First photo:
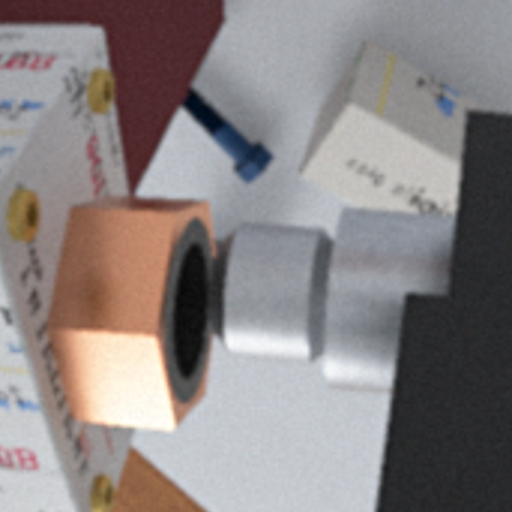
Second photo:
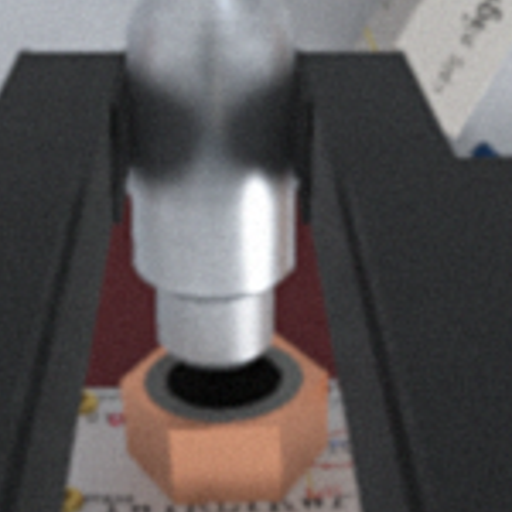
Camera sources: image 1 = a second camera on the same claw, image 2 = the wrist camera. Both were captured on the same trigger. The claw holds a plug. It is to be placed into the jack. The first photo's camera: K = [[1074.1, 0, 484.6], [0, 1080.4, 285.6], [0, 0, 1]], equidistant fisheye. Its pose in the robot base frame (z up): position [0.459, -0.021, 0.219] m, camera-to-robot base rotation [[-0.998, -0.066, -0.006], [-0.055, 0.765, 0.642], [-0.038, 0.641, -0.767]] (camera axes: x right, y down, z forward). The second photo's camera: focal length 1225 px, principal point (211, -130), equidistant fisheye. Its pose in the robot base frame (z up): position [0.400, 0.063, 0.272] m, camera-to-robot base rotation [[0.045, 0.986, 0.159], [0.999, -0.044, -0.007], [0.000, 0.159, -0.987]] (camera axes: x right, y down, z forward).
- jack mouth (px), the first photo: (191, 310)
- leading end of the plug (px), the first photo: (220, 287)
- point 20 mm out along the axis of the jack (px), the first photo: (362, 323)
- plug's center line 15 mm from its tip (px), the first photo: (346, 298)
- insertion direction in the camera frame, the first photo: [-1.00, -0.07, -0.01]
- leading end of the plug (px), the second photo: (216, 348)
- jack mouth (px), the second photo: (223, 378)
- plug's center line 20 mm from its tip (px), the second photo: (213, 218)
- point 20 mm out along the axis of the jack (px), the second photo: (217, 249)
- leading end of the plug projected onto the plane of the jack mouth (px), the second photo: (217, 365)
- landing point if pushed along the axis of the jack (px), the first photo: (197, 285)
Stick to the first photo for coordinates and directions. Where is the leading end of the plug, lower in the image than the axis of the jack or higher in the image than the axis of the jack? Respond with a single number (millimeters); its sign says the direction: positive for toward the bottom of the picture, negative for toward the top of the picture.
-2.9
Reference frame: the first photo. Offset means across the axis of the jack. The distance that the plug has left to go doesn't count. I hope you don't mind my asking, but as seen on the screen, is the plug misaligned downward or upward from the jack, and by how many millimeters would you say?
Upward, 2.9 mm
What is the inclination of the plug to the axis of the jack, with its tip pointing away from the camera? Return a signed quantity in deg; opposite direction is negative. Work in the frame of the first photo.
-1.1
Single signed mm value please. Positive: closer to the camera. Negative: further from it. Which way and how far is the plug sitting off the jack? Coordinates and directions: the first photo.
-2.0
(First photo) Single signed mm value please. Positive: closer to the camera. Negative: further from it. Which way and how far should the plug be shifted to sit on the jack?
2.0
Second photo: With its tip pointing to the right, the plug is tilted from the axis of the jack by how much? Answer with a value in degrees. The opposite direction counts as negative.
-1.5
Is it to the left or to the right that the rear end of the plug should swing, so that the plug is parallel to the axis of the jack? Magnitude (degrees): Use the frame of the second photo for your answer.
1.5° left
